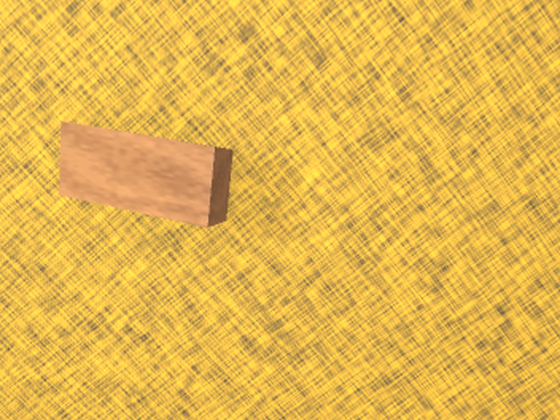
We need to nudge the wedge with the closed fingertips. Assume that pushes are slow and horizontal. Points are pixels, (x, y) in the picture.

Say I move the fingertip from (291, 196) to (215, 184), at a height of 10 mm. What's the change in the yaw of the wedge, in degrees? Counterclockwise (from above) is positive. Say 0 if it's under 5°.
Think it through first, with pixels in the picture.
In the picture, it goes mostly left.
The center of mass is at (162, 176).
The push's line passes through the center of mass.
Pushing left, through the center of mass, slides it with almost no turn.
Answer: 0
